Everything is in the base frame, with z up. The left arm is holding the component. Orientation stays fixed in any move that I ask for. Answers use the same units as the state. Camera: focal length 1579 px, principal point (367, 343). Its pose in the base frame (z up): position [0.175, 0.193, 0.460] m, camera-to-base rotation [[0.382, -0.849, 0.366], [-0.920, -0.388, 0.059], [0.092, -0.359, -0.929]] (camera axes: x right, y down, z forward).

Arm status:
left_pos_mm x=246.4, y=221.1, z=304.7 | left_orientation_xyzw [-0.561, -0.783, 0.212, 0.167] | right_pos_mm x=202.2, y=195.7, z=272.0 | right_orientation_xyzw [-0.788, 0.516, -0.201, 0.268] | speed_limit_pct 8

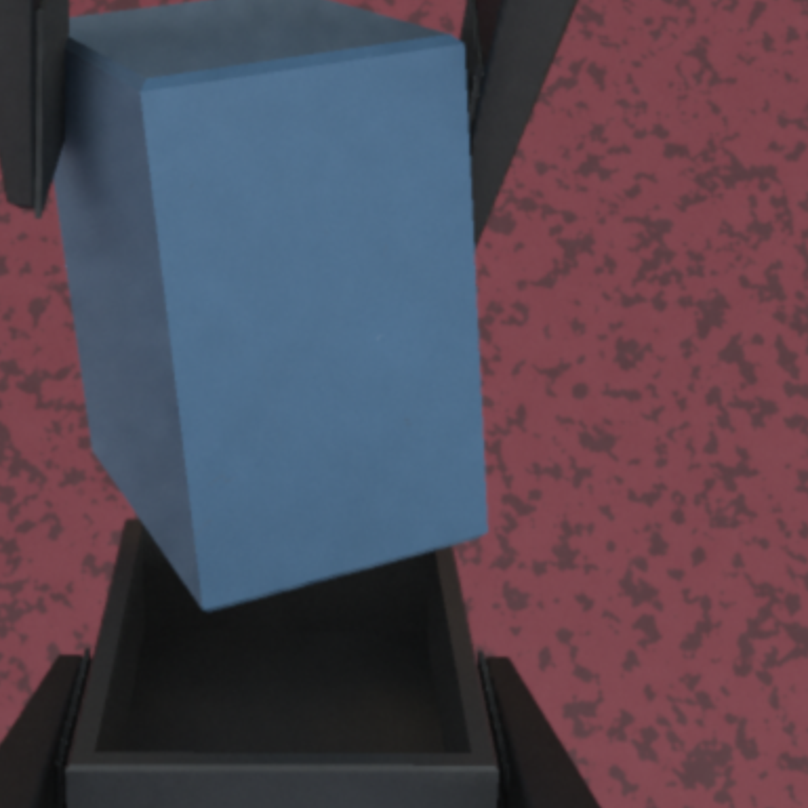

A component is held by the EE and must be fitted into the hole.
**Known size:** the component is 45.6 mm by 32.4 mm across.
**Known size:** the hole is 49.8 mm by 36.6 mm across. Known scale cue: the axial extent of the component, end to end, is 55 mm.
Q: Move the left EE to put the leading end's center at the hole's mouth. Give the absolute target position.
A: x=232.2, y=213.8, z=308.1
